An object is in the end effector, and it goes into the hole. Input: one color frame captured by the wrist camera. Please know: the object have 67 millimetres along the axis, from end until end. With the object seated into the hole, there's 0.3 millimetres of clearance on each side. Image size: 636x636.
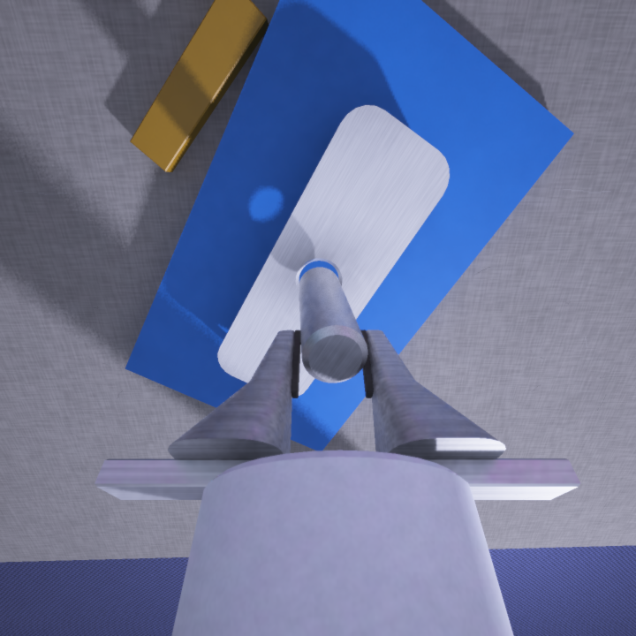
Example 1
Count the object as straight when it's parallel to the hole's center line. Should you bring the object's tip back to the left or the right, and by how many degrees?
The right, 2.6°

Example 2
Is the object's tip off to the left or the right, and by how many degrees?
The left, 2.6°

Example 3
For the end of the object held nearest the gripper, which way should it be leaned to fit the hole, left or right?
left
